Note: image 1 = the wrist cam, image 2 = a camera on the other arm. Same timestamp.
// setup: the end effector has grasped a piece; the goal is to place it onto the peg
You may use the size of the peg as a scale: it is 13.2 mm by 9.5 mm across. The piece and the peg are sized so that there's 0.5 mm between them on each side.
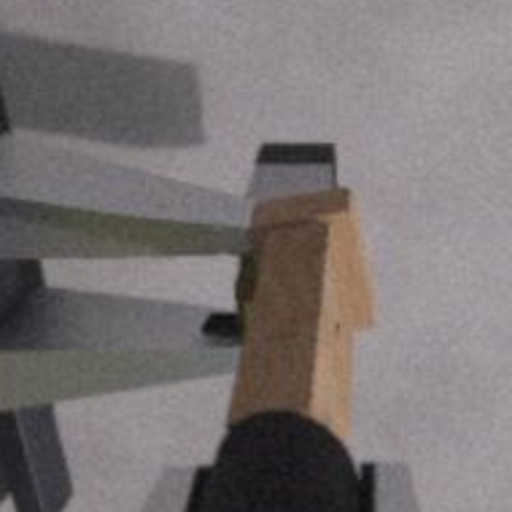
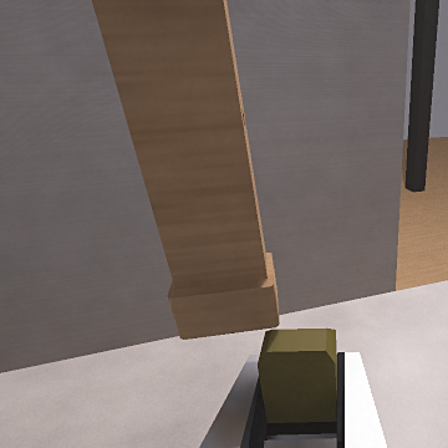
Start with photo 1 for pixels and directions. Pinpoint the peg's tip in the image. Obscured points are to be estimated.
[268, 329]
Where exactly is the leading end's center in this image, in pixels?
[315, 251]
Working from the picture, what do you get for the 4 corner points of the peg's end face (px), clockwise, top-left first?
[243, 300], [287, 299], [292, 358], [250, 358]
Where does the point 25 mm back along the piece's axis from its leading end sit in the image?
[304, 341]
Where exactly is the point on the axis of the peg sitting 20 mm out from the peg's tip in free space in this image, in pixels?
[250, 408]
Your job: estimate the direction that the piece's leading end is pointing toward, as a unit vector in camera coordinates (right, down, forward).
[-0.03, -0.51, 0.86]
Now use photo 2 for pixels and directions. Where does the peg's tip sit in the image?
[297, 339]
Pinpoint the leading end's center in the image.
[232, 313]
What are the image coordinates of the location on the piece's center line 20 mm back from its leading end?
[210, 214]
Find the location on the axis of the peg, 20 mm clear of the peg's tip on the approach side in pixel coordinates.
[287, 236]
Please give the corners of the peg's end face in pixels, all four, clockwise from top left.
[271, 329], [326, 328], [325, 350], [266, 351]
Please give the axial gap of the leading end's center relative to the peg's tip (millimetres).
0
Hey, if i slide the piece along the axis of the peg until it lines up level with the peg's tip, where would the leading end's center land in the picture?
[232, 315]
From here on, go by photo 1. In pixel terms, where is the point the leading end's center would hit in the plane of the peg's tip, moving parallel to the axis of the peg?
[315, 250]
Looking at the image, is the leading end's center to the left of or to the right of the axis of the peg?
right
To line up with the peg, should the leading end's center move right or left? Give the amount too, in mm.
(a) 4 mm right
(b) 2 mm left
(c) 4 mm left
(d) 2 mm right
c
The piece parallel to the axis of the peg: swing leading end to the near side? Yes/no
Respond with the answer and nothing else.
yes
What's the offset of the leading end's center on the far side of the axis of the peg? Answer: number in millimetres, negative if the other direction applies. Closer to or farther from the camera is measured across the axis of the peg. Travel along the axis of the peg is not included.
-15
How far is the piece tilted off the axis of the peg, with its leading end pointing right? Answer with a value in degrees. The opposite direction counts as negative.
-1
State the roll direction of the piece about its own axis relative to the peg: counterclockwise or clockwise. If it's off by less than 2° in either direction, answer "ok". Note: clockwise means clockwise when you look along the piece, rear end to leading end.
counterclockwise
